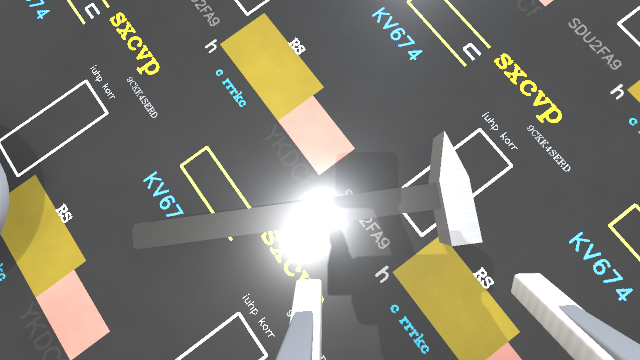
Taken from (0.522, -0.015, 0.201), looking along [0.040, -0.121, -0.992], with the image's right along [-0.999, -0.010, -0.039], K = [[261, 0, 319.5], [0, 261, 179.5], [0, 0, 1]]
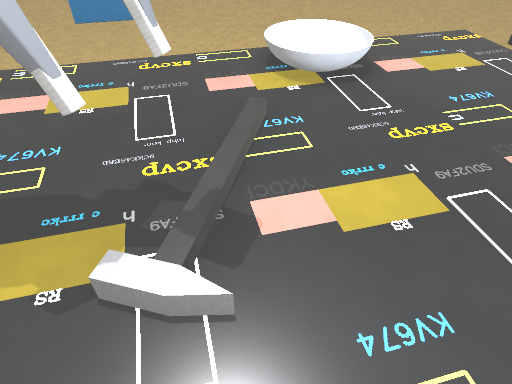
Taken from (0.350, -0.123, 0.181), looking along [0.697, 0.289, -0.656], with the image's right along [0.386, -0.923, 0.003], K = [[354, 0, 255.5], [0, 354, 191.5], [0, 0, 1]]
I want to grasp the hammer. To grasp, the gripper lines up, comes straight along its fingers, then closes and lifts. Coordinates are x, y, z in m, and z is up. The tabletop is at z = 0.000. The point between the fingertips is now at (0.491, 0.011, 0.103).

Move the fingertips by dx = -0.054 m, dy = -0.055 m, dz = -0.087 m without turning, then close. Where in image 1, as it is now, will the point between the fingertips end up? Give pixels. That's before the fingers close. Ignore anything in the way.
(450, 171)

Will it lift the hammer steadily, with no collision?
Yes
